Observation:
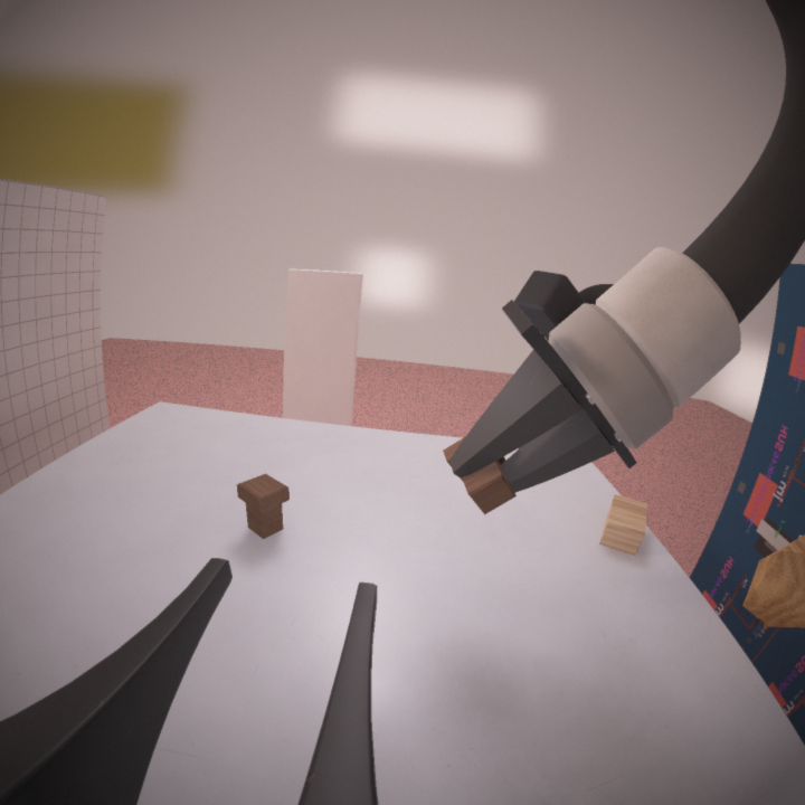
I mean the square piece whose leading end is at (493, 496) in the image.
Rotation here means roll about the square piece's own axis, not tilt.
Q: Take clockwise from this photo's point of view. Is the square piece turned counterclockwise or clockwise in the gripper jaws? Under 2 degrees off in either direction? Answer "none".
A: clockwise

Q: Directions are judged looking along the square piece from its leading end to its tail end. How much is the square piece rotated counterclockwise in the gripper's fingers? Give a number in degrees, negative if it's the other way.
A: -13

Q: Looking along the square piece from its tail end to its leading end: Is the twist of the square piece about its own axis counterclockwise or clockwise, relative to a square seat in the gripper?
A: counterclockwise
